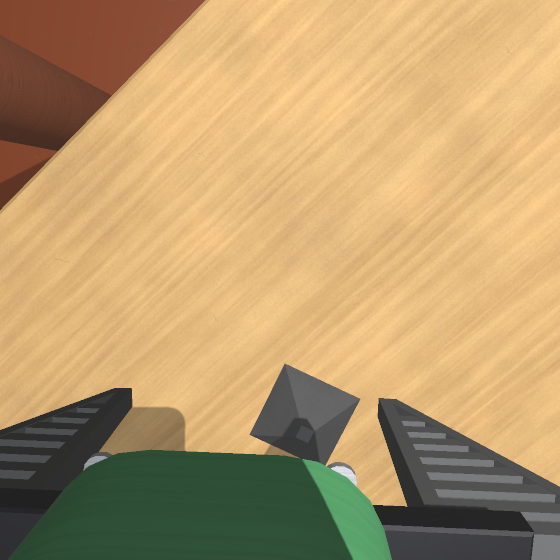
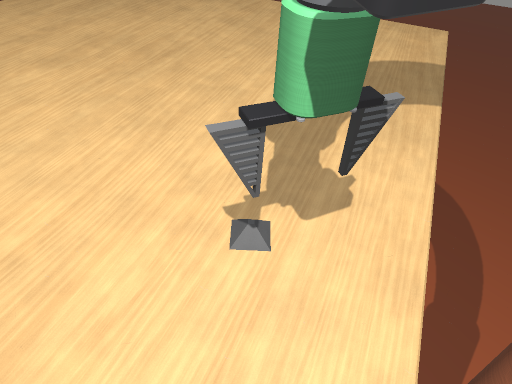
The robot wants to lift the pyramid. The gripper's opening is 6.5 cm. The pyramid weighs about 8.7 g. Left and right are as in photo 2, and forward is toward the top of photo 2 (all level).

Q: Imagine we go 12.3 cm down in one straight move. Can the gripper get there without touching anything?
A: No.
